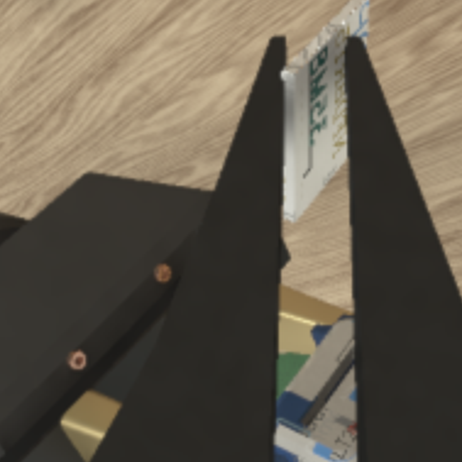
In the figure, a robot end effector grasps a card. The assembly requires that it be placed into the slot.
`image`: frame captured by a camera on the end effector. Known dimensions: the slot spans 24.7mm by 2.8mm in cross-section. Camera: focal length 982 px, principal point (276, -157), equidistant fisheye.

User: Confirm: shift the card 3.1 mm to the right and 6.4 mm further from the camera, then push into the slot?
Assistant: No. That move goes the wrong way. Move the card 3.1 mm to the right and 6.4 mm nearer to the camera. Then push it straight in.
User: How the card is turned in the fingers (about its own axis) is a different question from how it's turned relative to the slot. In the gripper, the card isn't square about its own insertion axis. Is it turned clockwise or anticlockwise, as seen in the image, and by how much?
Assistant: clockwise, 30°
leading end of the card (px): (324, 177)
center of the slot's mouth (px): (334, 382)
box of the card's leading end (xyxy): [283, 136, 362, 223]
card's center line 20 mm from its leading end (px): (326, 90)
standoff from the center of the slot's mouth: 55.2 mm
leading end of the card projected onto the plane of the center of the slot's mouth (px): (320, 357)
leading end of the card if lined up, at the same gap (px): (342, 204)
